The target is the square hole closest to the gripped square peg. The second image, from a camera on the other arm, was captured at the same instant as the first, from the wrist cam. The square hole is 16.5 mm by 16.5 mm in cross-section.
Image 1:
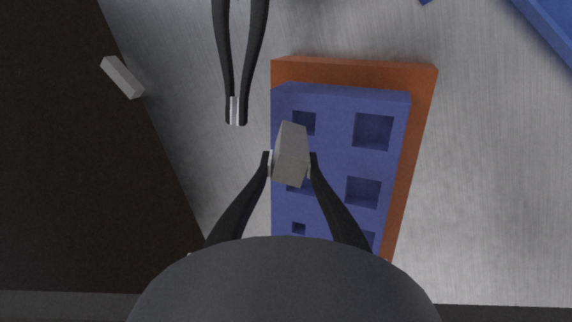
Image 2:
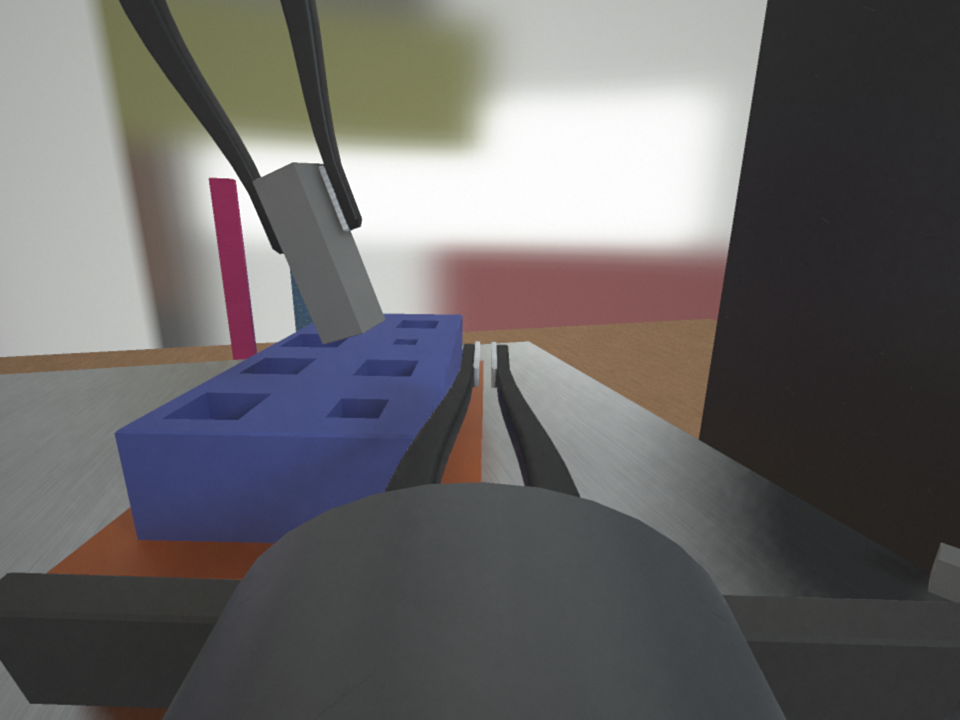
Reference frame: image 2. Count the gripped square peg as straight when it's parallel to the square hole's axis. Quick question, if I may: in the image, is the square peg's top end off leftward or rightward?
It is off 18° leftward.

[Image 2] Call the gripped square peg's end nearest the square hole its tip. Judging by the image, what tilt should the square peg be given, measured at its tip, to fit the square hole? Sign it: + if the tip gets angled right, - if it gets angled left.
-18°

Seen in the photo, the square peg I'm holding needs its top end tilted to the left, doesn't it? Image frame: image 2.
No
